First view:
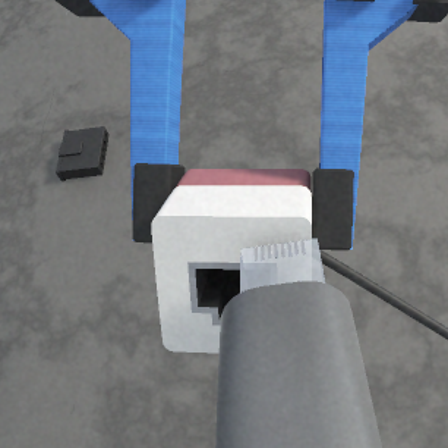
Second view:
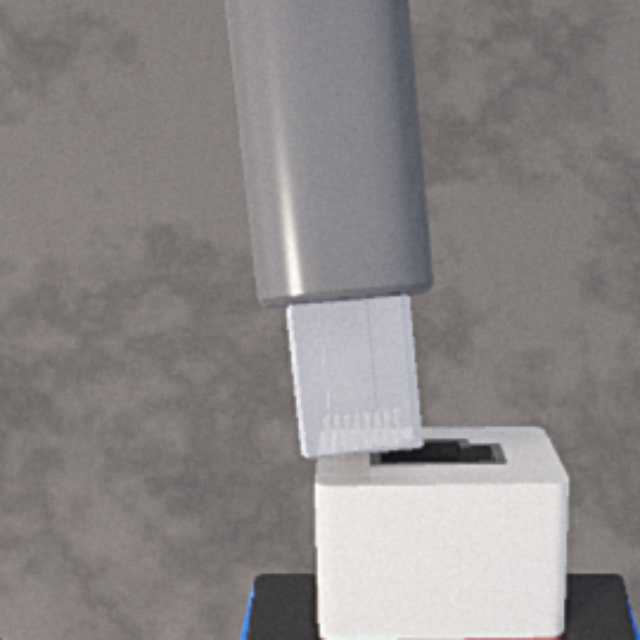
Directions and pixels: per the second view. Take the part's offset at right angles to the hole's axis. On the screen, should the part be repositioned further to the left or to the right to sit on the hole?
It should be repositioned further to the right.
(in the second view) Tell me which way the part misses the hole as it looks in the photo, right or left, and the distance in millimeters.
Left, 7.7 millimeters
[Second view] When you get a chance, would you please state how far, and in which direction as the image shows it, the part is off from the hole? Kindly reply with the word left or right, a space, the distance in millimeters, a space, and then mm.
left 7.7 mm
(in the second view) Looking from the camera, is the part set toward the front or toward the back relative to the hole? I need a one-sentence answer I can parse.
It is set toward the front.
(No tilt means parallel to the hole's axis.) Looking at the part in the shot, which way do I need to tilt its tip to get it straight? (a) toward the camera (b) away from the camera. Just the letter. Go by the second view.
b
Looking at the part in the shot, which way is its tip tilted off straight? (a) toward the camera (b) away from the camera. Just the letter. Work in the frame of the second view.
a
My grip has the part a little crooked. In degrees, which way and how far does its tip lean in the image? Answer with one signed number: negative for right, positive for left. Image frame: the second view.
-5°
